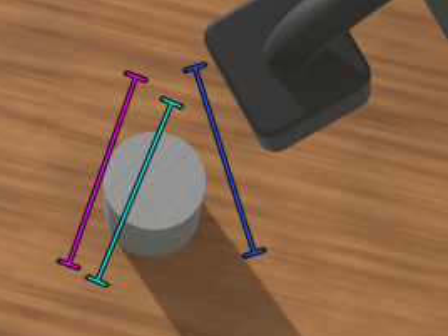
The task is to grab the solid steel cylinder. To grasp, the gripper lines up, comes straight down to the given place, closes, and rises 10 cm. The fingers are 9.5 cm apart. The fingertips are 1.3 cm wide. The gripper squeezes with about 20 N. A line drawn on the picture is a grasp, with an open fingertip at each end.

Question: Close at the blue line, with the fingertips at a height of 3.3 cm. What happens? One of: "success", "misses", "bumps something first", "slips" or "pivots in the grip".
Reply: misses
